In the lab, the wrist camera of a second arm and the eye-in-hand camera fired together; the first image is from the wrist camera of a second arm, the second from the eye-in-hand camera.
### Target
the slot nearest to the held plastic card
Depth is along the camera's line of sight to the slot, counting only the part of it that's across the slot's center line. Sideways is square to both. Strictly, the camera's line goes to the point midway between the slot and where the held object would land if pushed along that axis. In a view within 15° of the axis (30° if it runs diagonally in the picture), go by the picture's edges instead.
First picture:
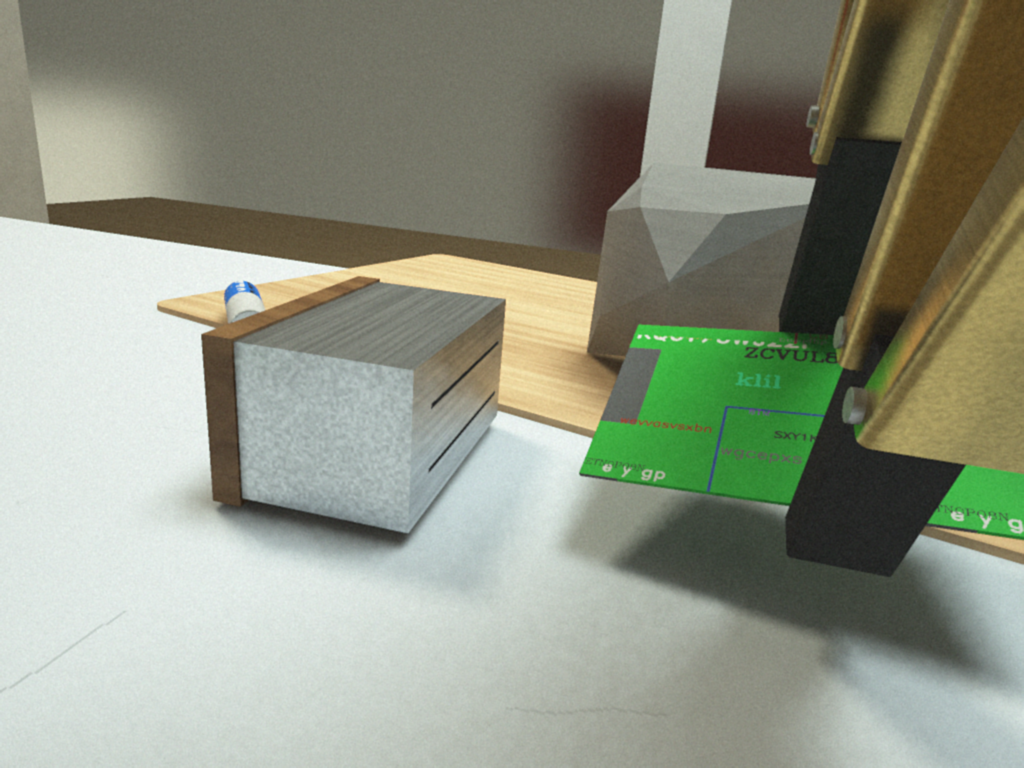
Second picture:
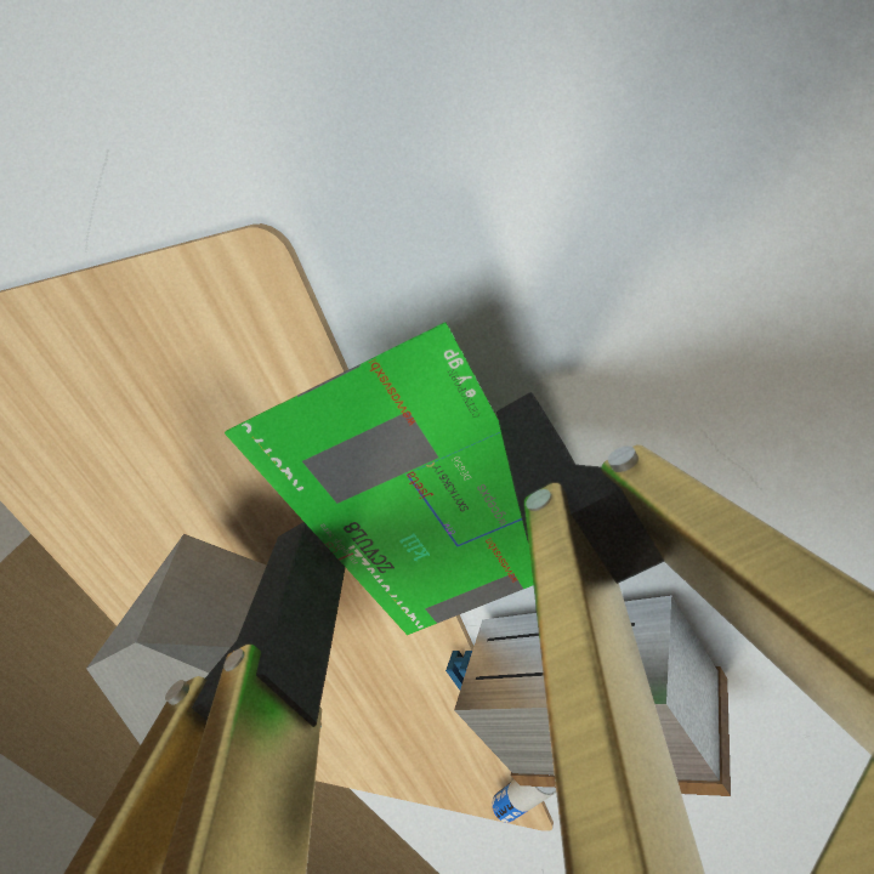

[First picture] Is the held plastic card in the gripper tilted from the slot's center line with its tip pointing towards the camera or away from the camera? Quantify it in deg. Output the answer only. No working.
away, 11°

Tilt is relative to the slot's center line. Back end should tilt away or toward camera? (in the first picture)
away

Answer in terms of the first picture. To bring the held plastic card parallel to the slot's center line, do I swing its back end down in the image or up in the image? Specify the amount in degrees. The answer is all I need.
down, 4°

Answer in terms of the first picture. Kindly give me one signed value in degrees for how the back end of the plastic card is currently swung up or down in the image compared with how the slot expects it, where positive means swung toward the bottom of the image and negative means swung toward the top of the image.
-4°

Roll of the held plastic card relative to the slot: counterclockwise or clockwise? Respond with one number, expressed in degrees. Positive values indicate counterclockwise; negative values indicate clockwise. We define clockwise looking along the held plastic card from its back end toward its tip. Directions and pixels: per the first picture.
23
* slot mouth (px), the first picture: (469, 369)
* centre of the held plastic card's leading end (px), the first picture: (611, 391)
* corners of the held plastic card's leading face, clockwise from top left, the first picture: (636, 327), (637, 330), (580, 471), (580, 468)
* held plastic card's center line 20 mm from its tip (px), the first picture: (698, 399)
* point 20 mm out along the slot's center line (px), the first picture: (549, 382)
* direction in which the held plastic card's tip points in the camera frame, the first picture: [-0.92, -0.09, 0.39]
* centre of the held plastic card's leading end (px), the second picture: (490, 601)
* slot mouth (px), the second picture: (547, 673)
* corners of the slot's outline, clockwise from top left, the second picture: (478, 676), (627, 666), (626, 670), (477, 679)
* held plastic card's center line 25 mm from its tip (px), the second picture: (453, 550)
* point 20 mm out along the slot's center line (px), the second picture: (515, 634)
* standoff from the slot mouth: 35.2 mm
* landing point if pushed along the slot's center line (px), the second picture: (547, 673)
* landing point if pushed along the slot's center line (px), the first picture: (469, 369)
